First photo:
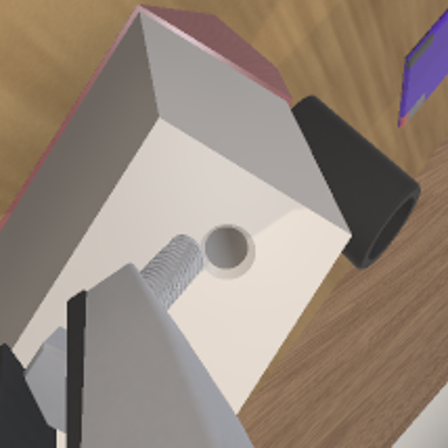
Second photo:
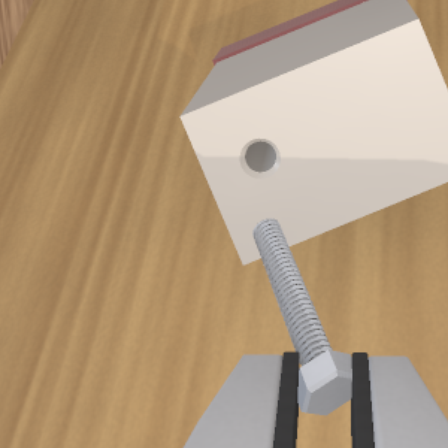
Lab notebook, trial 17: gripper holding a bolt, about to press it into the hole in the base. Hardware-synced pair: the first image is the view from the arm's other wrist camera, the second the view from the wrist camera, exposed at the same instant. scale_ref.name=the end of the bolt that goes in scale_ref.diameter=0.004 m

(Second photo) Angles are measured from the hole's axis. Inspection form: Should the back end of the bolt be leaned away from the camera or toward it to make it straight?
The back end should be leaned 17° toward the camera.
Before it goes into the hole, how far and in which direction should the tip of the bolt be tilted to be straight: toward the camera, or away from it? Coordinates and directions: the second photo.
17° away from the camera
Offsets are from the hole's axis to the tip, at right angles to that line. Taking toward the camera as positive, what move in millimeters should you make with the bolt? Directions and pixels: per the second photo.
6.2 mm
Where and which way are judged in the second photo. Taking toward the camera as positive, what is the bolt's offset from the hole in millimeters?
-6.2 mm
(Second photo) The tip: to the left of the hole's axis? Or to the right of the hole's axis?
Right
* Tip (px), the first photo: x=187, y=254
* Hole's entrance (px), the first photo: x=227, y=251
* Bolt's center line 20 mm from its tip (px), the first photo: x=84, y=365
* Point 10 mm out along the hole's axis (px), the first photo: x=243, y=313
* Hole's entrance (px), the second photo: x=260, y=158
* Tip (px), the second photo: x=265, y=228
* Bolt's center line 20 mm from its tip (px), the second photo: x=318, y=362
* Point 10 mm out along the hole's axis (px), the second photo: x=252, y=187
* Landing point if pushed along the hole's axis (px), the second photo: x=271, y=203
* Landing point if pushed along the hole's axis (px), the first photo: x=178, y=210
